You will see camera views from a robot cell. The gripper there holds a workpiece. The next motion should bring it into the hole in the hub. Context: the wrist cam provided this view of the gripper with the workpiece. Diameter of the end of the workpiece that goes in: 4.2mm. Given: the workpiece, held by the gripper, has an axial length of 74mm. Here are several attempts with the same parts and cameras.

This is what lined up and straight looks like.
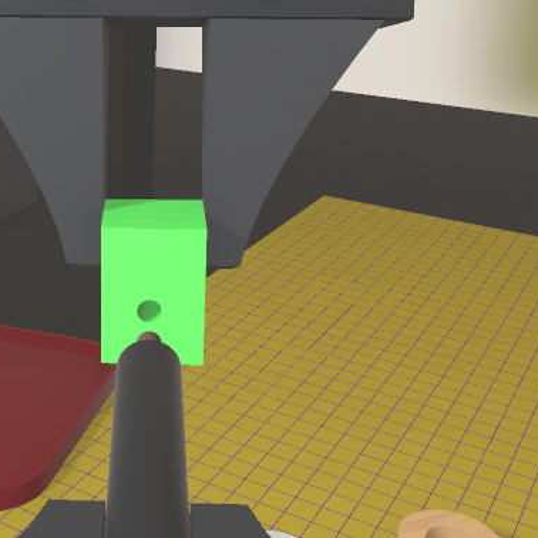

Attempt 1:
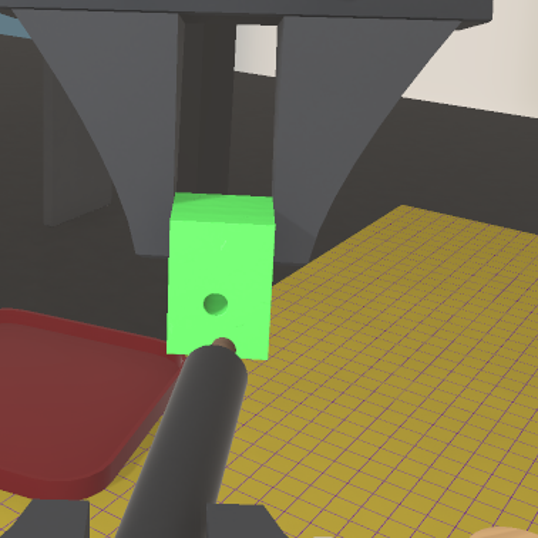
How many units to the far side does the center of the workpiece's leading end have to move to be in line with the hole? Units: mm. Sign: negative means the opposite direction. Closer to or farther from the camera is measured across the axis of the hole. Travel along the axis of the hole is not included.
-0.7
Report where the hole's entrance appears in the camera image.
[215, 304]

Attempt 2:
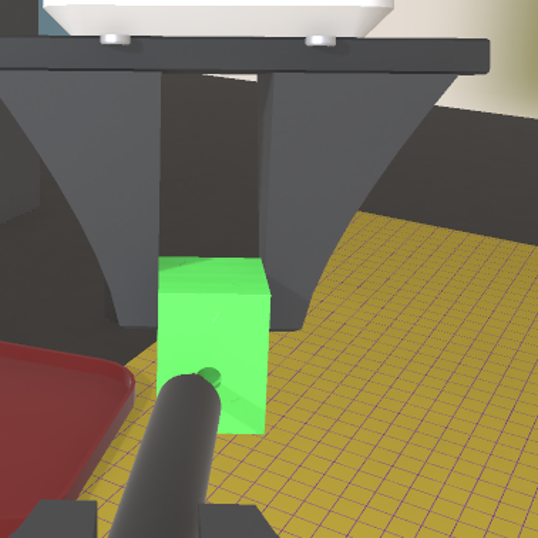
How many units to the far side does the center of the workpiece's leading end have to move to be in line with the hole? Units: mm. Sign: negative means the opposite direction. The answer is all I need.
+0.3
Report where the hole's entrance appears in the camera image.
[208, 379]
